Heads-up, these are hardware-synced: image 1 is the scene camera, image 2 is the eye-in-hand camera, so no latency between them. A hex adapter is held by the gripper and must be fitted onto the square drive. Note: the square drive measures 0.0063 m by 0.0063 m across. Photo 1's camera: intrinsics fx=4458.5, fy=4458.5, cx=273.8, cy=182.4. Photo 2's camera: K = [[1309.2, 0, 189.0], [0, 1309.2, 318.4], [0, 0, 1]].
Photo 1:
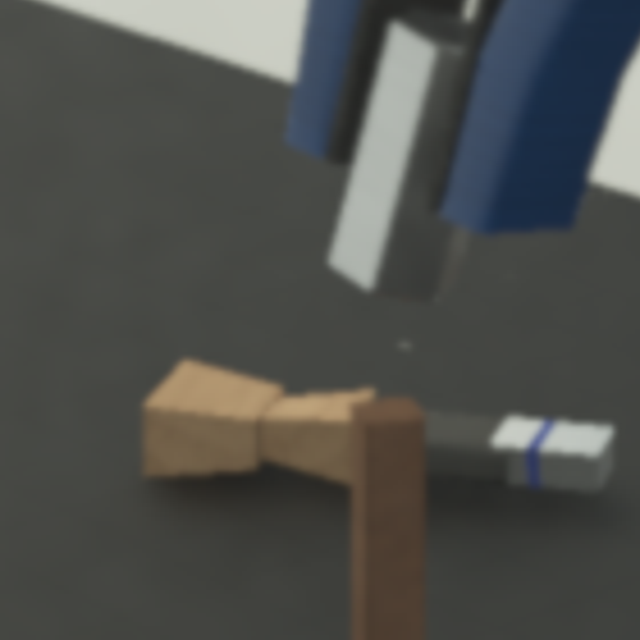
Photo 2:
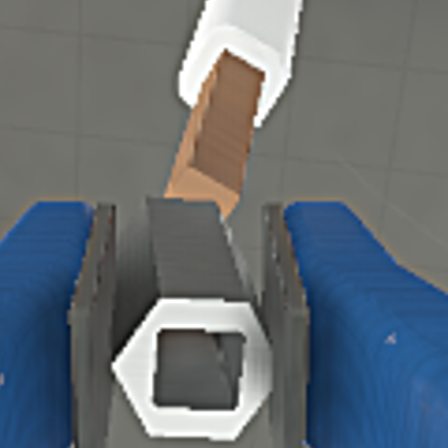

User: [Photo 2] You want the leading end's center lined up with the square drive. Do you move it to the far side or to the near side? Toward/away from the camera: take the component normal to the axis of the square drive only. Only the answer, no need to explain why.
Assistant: far side

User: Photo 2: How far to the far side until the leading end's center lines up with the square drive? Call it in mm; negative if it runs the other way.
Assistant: 1

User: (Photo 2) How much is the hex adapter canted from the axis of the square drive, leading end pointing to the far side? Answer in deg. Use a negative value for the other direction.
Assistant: 11

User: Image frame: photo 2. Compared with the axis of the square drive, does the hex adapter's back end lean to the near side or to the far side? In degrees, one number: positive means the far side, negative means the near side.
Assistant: -11

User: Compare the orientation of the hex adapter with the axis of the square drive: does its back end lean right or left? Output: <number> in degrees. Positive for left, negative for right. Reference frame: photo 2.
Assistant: -9

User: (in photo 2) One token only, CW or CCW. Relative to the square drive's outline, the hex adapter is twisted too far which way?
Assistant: CCW
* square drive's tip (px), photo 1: (388, 409)
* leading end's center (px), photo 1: (391, 276)
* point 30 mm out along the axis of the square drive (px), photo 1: (388, 123)
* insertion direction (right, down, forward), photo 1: [0.01, 0.95, 0.30]
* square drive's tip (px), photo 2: (199, 204)
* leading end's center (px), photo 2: (175, 255)
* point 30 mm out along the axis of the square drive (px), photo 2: (157, 358)
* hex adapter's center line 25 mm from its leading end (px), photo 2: (197, 363)
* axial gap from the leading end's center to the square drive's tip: 14 mm
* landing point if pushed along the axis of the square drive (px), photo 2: (193, 194)
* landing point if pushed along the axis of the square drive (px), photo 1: (391, 405)

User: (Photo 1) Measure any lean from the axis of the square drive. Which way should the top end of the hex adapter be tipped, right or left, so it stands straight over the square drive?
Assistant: It should be tipped left.

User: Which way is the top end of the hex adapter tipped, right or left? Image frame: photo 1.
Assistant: It's tipped right.
